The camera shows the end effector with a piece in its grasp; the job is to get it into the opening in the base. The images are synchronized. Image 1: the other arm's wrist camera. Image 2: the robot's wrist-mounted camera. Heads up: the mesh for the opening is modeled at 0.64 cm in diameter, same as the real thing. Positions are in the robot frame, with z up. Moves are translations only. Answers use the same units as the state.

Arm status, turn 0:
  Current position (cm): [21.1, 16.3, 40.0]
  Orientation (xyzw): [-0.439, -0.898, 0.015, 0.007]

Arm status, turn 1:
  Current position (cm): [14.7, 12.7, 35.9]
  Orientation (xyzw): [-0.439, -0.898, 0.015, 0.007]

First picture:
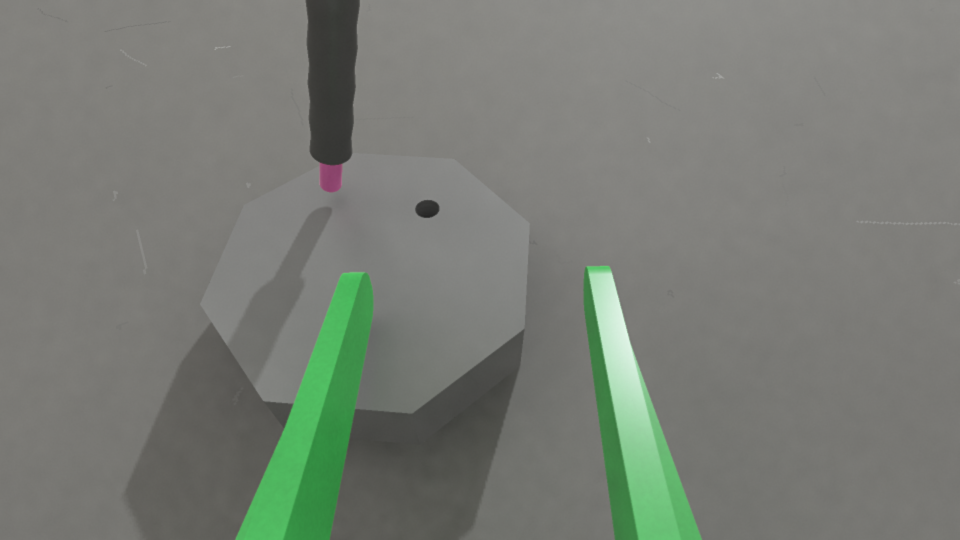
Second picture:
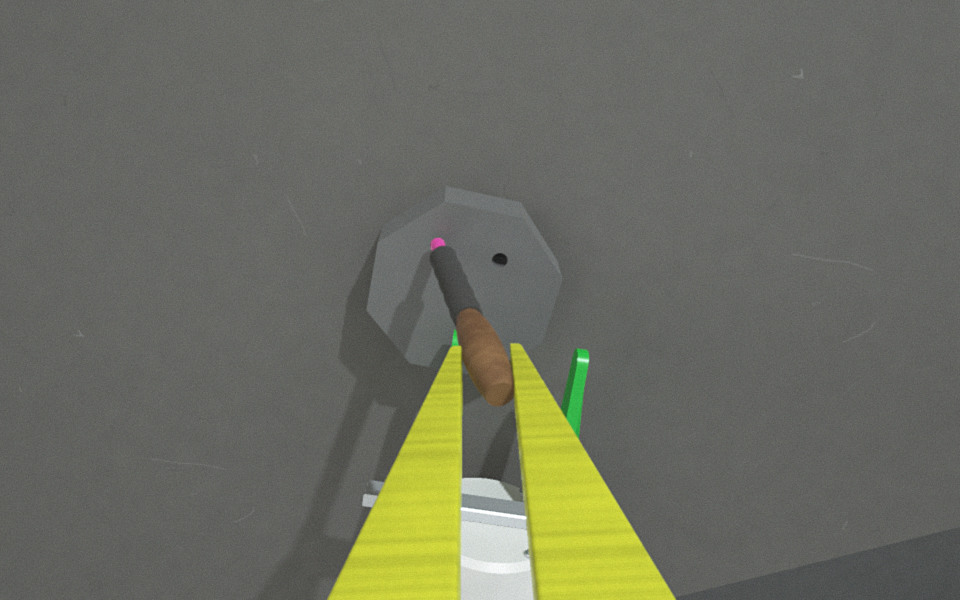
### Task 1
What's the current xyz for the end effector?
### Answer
[14.7, 12.7, 35.9]
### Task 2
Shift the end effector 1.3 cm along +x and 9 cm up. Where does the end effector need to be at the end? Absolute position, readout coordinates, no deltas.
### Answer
[16.0, 12.7, 44.9]
